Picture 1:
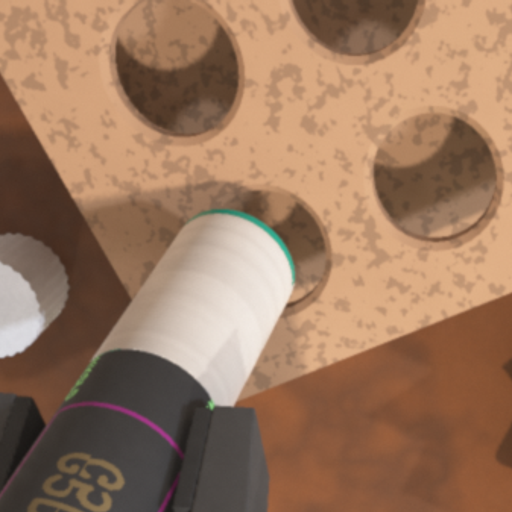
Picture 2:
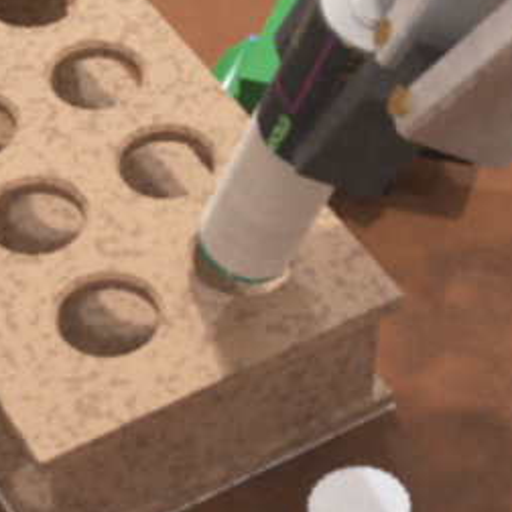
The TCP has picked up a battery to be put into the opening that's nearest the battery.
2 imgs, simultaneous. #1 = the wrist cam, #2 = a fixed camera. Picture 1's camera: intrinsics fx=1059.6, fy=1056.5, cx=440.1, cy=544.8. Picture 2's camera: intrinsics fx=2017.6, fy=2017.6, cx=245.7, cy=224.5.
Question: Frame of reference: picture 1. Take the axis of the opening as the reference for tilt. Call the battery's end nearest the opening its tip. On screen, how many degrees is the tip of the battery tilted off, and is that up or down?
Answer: 16°, up

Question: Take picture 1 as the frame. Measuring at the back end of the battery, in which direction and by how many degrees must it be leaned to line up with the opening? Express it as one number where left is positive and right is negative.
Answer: -9°

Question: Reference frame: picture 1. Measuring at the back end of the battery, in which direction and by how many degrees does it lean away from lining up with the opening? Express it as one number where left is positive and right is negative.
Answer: +9°

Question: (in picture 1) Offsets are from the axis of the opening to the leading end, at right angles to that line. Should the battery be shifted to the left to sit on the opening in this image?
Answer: No
